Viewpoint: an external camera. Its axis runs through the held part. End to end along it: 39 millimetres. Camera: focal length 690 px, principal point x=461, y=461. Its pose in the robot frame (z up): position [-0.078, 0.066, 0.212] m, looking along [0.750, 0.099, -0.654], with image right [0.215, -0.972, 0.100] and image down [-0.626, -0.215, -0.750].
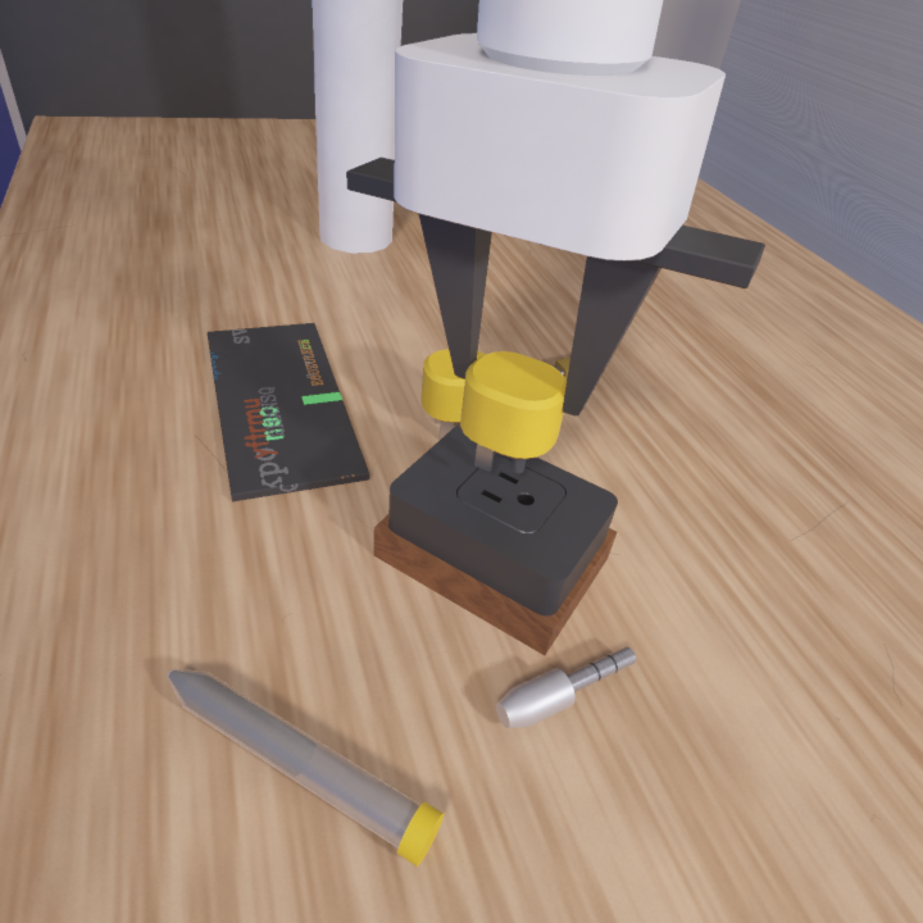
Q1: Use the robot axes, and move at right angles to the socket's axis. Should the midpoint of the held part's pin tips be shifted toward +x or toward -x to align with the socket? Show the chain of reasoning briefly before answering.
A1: Move to the right ≈ 5.3 mm, along [0.04, -1.00, 0.00]
Move further from the camera ≈ -1.9 mm, along [1.00, 0.04, 0.00]
x: 5.3 × 0.04 + -1.9 × 1.0 = -1.7 mm
=> -x

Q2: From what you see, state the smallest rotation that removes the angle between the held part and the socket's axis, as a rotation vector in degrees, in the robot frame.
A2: [0, 0, 0]

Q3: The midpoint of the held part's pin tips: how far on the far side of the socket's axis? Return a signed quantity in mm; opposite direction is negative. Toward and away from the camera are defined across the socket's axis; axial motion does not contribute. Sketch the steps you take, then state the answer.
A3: Bottom at x=502, y=464, socket at x=512, y=492
Gap along the axis ≈ 11.0 mm
Pushed straight in, it lands at x=498, y=485
Its miss has a component of 3.5 px further from the camera
Scale that way ≈ 1.8 px/mm
Offset = 3.5 / 1.8 = 1.9 mm
=> 1.9

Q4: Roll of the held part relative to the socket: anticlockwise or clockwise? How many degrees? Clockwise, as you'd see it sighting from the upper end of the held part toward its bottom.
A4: 5° anticlockwise

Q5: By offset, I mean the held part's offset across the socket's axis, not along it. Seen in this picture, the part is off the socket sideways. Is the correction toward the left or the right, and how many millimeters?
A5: Toward the right, 5.3 mm

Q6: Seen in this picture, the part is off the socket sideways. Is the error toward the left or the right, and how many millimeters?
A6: Toward the left, 5.3 mm

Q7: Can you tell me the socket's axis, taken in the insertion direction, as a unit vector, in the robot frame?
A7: [0.00, 0.00, -1.00]

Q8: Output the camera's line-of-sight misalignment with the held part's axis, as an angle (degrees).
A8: 50

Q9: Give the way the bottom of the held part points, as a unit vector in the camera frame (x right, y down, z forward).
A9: [-0.09, 0.75, 0.65]

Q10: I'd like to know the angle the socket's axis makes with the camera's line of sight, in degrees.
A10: 47

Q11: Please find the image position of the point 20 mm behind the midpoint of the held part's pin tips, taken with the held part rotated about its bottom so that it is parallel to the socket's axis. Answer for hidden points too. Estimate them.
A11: x=510, y=421
